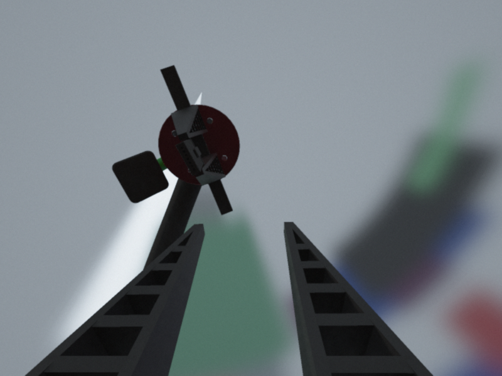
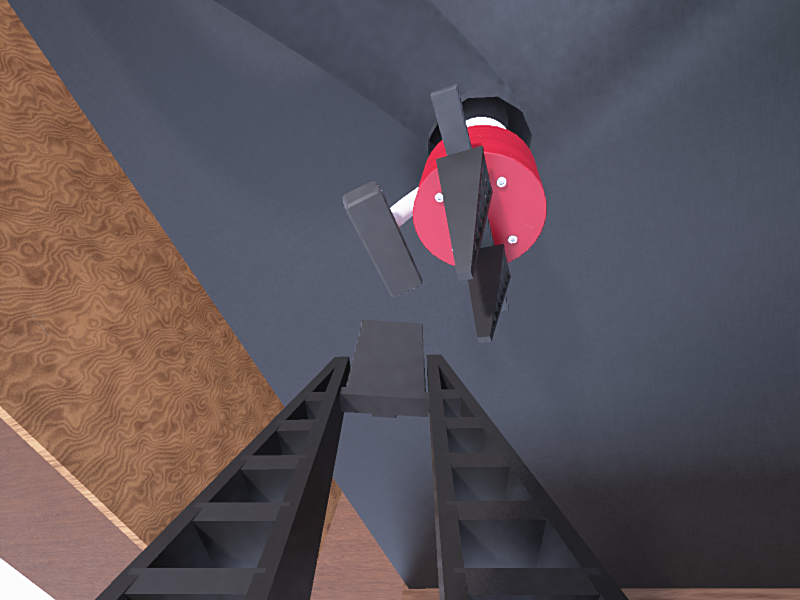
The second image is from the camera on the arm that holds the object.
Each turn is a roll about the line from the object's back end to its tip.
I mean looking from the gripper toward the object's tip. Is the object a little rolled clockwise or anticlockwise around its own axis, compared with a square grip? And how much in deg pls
Clockwise, 6 deg
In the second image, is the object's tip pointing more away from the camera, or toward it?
Away
